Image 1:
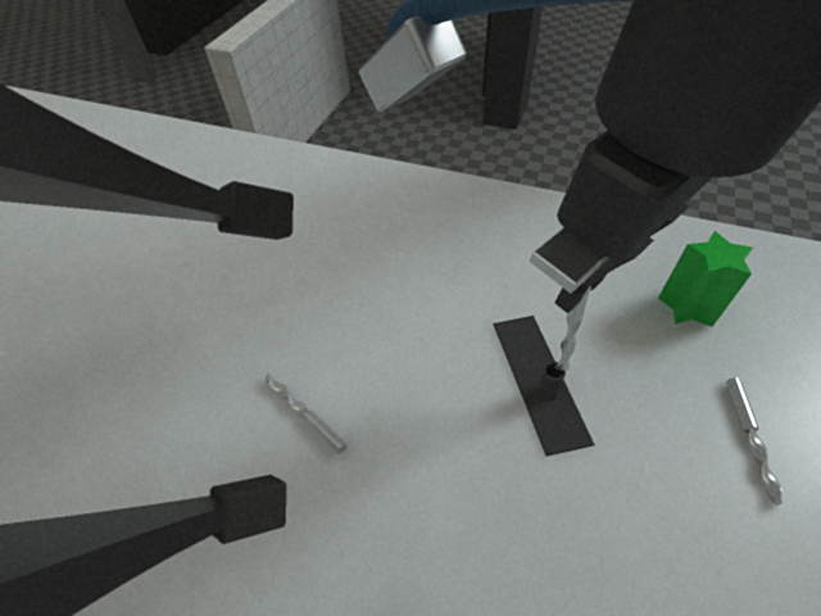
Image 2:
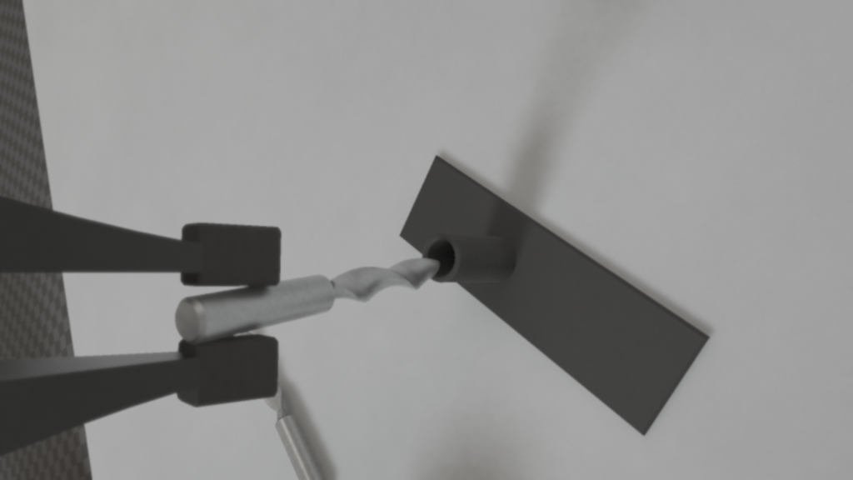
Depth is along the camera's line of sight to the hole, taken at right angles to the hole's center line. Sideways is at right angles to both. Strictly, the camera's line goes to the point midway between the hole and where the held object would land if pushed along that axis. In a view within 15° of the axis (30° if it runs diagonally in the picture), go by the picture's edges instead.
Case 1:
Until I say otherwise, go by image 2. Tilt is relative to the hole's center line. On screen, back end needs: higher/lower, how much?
Higher, 6.6°
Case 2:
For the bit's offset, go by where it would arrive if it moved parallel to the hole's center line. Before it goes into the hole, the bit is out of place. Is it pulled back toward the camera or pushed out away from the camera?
Pushed out
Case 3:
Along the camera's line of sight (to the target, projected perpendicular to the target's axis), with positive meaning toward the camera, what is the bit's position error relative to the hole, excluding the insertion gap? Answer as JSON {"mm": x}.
{"mm": -2}
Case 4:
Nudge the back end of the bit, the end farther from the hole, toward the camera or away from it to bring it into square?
Away from it
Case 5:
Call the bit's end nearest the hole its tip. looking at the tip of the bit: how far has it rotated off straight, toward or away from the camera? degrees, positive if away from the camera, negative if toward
+7.3°
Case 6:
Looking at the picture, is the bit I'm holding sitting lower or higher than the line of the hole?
lower
